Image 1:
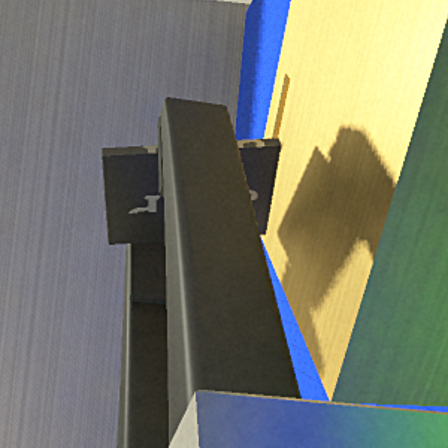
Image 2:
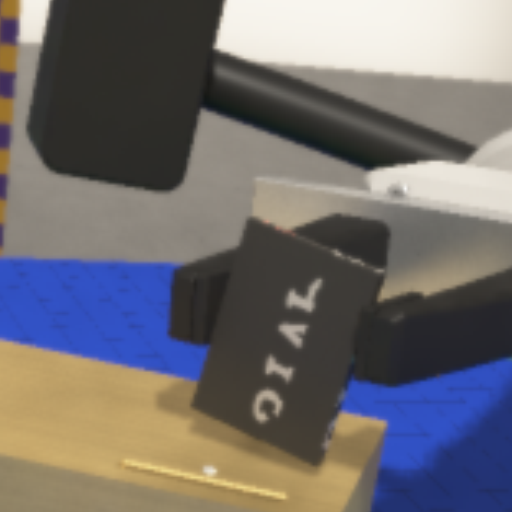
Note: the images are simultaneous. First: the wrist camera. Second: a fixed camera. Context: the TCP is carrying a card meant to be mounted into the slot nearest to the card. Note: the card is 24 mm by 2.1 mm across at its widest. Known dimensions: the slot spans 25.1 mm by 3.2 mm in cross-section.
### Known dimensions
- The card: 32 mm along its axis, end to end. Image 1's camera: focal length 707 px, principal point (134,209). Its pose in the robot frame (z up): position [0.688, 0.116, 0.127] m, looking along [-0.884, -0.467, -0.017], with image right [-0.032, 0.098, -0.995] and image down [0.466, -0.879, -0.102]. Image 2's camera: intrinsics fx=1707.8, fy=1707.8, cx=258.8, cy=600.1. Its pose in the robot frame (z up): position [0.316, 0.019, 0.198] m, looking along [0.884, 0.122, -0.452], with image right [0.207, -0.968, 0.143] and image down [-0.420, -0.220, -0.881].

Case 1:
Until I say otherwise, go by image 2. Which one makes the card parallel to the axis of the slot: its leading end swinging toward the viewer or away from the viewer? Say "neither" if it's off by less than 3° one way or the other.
neither
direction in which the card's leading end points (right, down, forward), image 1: [1.00, -0.06, 0.03]
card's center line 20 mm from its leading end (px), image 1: (168,195)
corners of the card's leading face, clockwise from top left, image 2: (190,407), (196,405), (321,465), (315,467)
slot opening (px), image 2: (201,480)
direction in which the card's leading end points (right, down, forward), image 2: [-0.29, 0.87, 0.39]
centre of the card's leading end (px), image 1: (272,189)
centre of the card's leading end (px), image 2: (255,436)
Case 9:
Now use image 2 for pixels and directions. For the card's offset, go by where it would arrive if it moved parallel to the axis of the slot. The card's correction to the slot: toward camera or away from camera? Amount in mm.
Toward camera, 15.7 mm.
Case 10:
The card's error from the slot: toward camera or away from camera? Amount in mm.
Away from camera, 15.7 mm.
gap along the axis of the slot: 3.6 mm
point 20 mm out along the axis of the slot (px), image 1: (180,129)
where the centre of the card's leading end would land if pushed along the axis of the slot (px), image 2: (251,457)
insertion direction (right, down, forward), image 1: [0.99, 0.06, 0.09]
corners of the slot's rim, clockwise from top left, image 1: (285,75), (289,80), (265,193), (262,186)
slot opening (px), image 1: (275,136)
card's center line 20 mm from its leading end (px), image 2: (292,318)
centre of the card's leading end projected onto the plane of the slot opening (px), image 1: (291,190)
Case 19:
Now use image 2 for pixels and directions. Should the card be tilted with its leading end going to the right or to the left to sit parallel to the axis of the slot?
right
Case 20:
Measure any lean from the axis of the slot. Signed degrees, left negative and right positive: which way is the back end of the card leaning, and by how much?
+8°
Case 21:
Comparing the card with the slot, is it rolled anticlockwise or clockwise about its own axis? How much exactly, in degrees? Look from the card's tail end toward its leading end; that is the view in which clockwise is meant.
18° clockwise
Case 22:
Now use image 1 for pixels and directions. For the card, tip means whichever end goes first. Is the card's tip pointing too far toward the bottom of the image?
No
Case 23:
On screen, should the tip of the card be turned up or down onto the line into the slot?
down
